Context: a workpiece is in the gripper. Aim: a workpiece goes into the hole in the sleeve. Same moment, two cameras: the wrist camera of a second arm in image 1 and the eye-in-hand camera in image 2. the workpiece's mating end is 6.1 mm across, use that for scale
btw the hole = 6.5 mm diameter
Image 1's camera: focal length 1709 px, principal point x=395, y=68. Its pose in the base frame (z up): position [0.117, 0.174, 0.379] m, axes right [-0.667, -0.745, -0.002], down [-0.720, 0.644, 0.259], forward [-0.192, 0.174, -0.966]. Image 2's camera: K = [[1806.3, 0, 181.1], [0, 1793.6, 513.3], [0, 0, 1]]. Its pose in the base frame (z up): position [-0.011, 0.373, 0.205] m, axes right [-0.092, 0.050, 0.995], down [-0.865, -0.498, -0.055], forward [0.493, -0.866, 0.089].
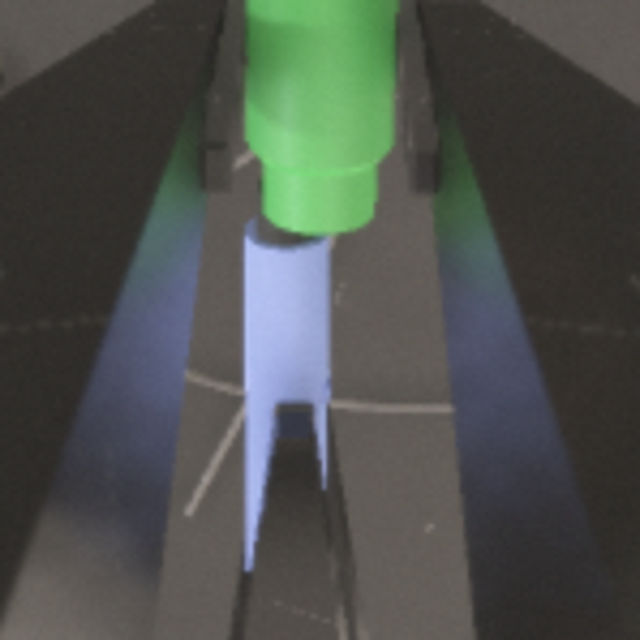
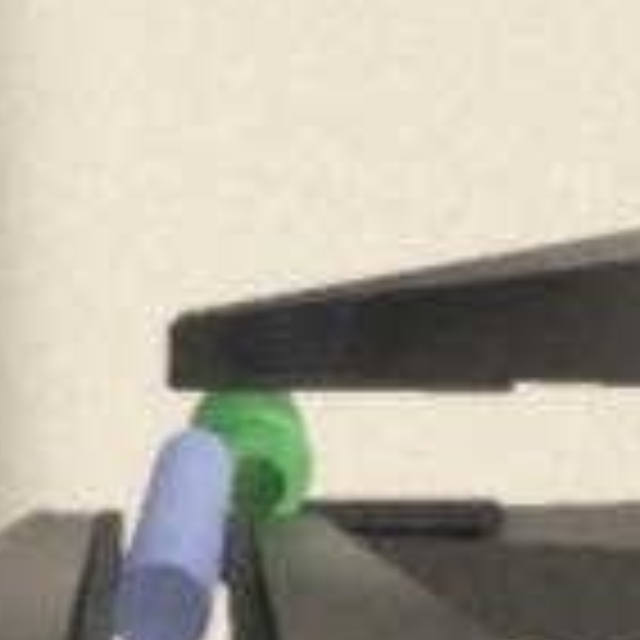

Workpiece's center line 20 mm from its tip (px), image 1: x=286, y=360
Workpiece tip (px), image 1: x=286, y=186
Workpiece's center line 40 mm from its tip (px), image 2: x=168, y=584
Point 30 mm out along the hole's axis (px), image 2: x=266, y=581

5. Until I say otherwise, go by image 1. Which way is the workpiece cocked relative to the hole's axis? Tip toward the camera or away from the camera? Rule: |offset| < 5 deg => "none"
none
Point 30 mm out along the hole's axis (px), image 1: x=316, y=483
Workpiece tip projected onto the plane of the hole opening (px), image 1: x=286, y=182
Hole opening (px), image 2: x=253, y=485
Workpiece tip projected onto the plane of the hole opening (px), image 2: x=196, y=455
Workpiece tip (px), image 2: x=196, y=456

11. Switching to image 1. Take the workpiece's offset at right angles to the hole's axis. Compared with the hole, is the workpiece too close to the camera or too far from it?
Too far

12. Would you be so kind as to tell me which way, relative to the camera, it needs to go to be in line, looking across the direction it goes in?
Toward the camera
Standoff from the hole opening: 0.3 mm
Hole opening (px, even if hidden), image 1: x=319, y=209

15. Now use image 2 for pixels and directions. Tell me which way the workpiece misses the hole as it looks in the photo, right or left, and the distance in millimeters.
Left, 5.5 millimeters

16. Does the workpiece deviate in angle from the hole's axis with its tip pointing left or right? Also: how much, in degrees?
Right, 3.7 deg

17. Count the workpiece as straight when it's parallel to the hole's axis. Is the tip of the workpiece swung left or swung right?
It's swung right.

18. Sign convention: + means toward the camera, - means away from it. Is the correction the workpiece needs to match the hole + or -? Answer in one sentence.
The correction is -.

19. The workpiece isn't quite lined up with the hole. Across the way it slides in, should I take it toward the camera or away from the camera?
away
